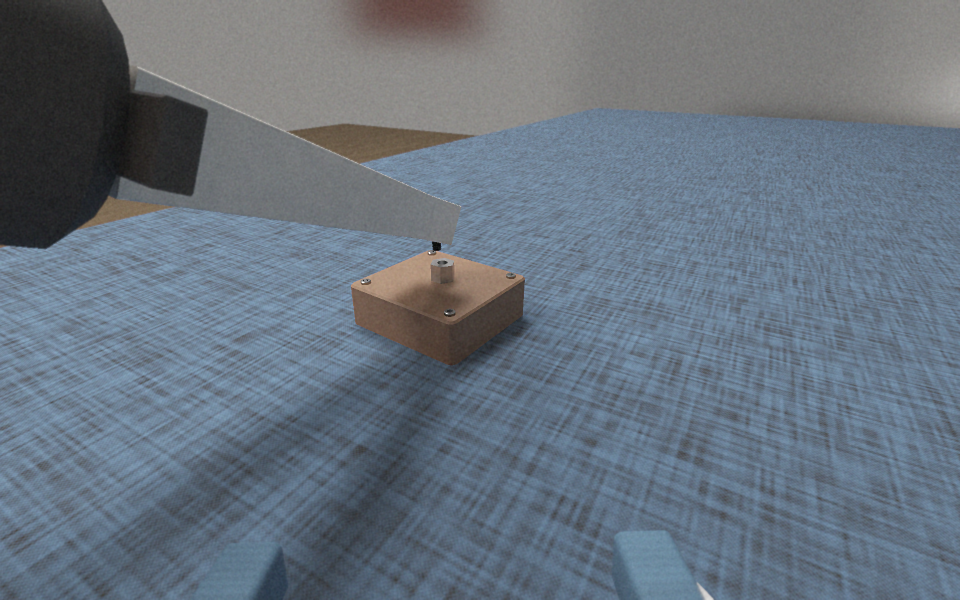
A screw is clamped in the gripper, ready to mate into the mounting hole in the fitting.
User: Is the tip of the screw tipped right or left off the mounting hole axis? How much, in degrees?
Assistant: Unclear from this view: somewhere between 20.0° left and 8.0° right. A closer look or another angle would help.
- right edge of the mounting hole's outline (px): (447, 262)
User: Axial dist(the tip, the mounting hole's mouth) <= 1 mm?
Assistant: no
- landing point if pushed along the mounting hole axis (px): (437, 262)
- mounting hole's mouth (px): (442, 262)
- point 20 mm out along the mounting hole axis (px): (441, 217)
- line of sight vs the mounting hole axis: 67.7°
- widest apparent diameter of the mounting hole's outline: 11 px
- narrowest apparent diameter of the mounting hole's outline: 4 px
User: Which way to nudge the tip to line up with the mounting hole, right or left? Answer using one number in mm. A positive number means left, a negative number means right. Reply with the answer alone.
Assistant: -2.2
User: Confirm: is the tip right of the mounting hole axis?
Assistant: no
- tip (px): (437, 249)
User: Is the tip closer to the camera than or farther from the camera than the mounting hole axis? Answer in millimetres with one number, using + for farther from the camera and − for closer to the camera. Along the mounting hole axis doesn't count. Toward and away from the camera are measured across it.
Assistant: 0.6
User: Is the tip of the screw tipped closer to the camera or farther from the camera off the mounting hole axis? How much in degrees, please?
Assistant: Unclear from this view: probably between 11.0° closer and 16.0° farther. I'd look again from closer, or from another side.
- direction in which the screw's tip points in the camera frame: [0.06, 0.90, 0.44]
